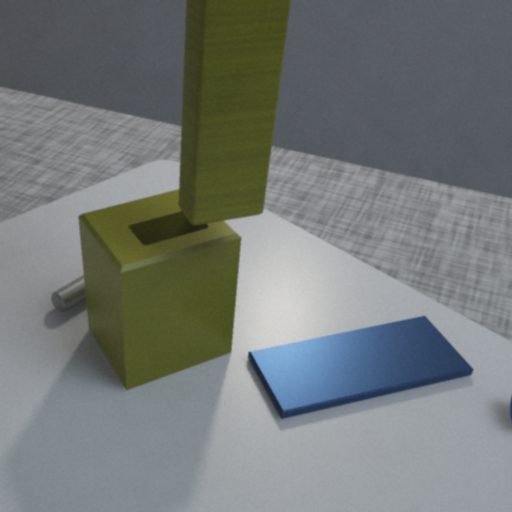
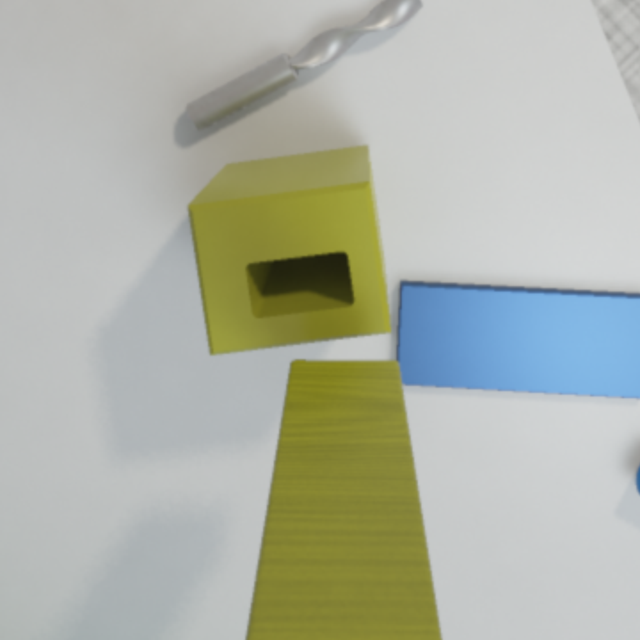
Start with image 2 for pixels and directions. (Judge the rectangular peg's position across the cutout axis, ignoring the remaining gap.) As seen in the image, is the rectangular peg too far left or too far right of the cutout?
Too far right

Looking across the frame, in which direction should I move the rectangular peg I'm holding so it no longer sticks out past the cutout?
To the left.

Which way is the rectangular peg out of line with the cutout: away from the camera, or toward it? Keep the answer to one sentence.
It is out of line away from the camera.

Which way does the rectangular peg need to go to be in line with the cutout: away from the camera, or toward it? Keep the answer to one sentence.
It needs to go toward the camera.

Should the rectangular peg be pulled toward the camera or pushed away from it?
pulled

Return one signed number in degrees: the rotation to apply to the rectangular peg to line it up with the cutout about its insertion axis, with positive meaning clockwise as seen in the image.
-8.2

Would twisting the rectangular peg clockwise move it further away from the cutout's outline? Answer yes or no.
Yes

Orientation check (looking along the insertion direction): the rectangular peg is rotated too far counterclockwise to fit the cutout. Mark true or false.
False
